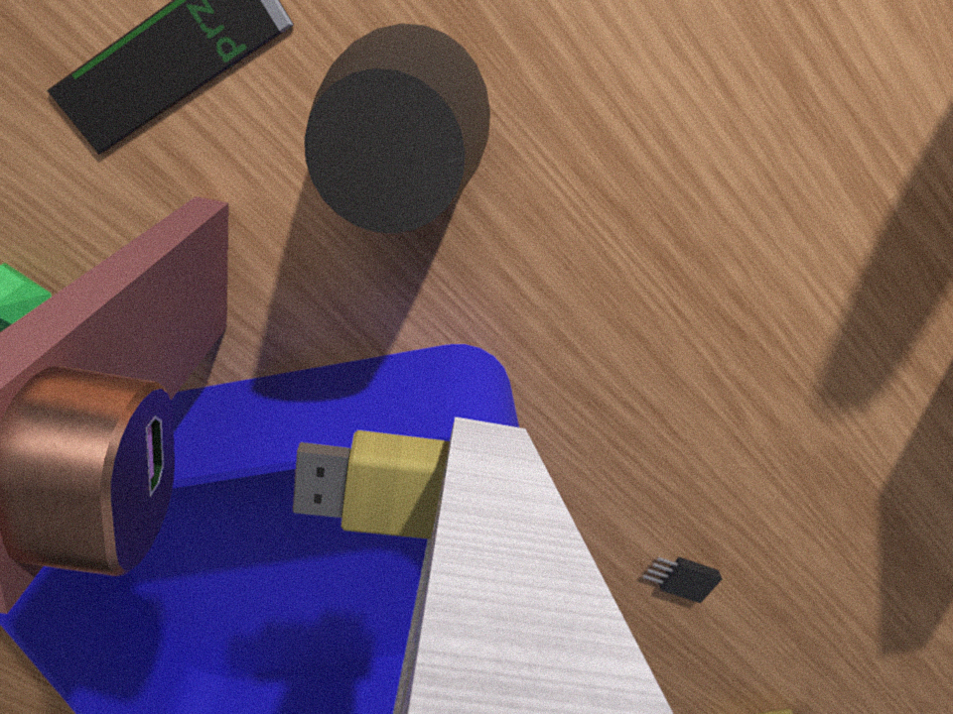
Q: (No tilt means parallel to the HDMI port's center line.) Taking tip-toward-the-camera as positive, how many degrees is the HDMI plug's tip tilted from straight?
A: 2 degrees
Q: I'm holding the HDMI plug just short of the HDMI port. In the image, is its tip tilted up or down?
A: Down
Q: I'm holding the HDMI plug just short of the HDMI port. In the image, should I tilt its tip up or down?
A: Up
